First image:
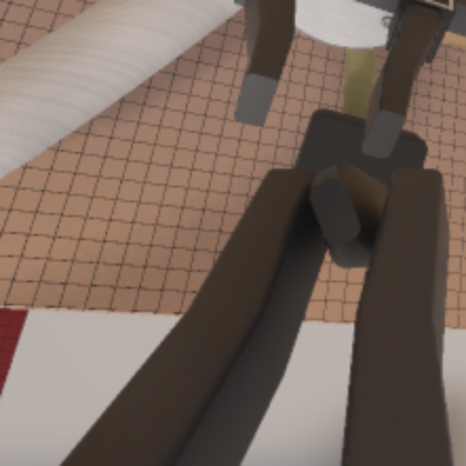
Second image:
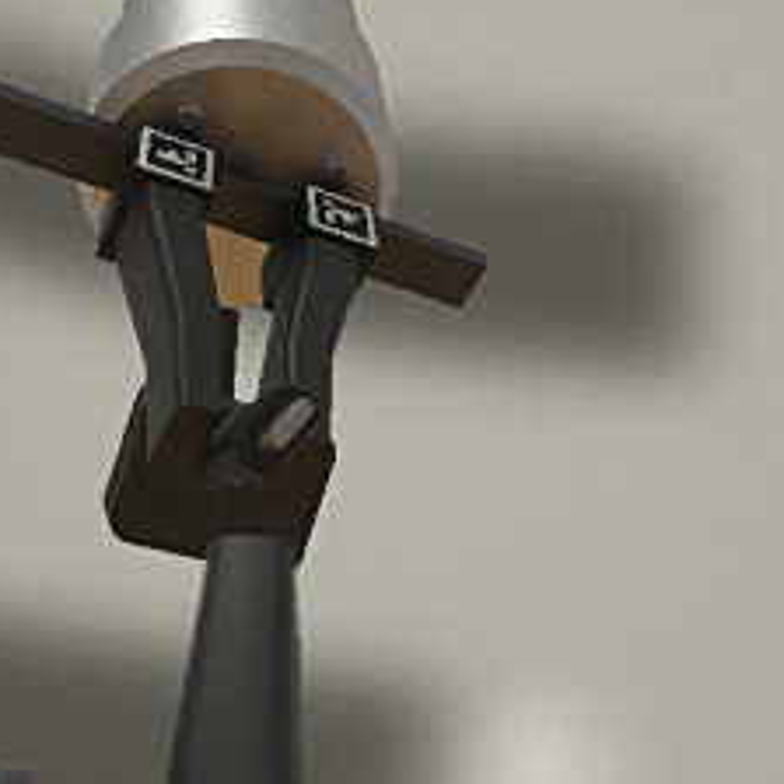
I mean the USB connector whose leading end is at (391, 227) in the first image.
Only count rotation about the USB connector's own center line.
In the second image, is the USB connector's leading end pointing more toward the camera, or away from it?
Toward
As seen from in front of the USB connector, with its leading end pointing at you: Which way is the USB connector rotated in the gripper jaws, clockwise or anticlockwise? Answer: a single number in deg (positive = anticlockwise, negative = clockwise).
-27
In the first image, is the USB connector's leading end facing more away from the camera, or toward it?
Away
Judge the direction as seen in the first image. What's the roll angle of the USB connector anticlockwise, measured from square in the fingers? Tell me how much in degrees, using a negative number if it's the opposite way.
+27
